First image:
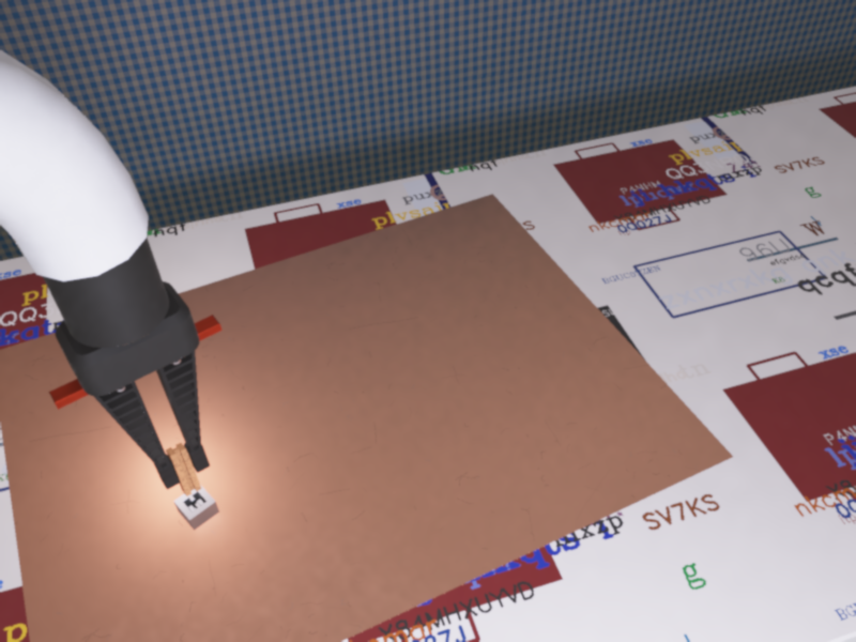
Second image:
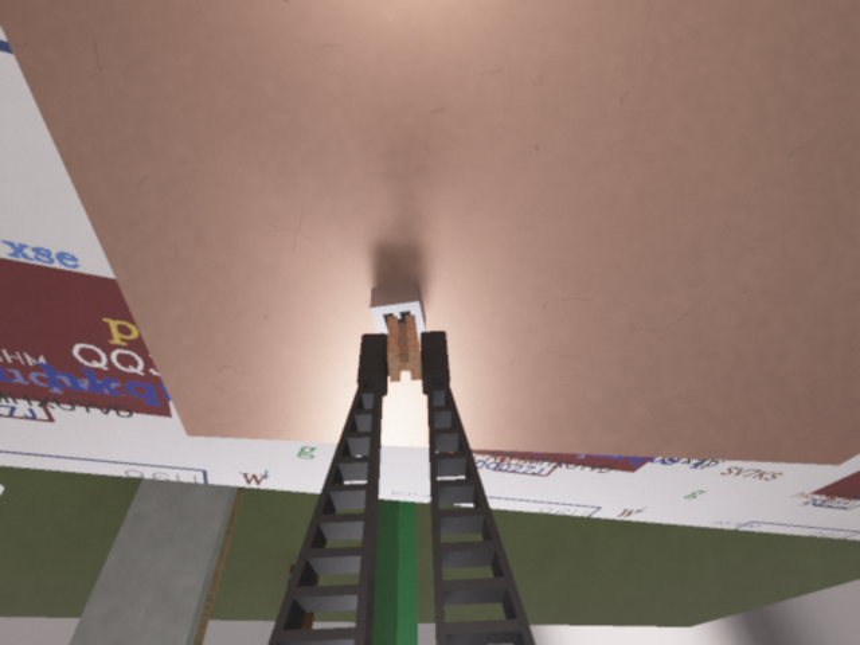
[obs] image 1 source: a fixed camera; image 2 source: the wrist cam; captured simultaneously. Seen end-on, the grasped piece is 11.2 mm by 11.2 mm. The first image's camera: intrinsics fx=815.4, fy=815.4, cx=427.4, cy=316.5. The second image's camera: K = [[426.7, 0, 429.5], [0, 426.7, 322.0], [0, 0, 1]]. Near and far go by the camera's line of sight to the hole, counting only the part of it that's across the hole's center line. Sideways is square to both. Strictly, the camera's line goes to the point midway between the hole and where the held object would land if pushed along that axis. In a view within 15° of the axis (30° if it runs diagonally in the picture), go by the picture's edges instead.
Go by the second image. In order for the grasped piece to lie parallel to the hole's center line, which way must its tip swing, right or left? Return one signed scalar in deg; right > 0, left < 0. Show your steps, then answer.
Tip at x=402, y=327
30 mm back along its center line: x=404, y=361
If it were straight, that would be at x=402, y=386
The difference has a component of 2.1 px right
At about 2.78 px/mm, that's 2.1 / 2.78 = 0.8 mm
Its back end leans asin(0.8 / 30) = 2° that way, so its tip points left
Final answer: 2

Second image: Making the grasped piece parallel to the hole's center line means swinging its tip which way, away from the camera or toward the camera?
Toward

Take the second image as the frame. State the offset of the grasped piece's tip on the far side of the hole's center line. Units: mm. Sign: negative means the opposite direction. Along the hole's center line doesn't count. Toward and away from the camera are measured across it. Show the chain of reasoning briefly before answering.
The second image: tip at x=402, y=327, hole at x=399, y=322
The first image: tip at x=191, y=489, hole at x=194, y=501
Let g be the gap along the axis, d the offset away from the second image's camera, and s the offset to the right in the second image
s ≈ 1.5 mm
In the second image it looks 2.3 mm out along the axis: 0.71 g + 0.7 d = 2.3
In the first image it looks 8.3 mm out along the axis: 0.59 g - 0.81 d + 0.04 s = 8.3
Solving: g = 7.7 mm, d = -4.5 mm
Final answer: -4.5
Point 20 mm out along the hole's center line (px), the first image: x=188, y=485
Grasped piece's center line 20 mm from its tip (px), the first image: x=182, y=465
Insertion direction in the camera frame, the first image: [0.02, 0.71, 0.71]
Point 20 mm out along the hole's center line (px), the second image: x=398, y=357
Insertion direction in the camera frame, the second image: [-0.04, -0.71, 0.70]
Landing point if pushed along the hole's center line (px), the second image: x=402, y=314
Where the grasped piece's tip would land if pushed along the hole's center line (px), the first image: x=194, y=495
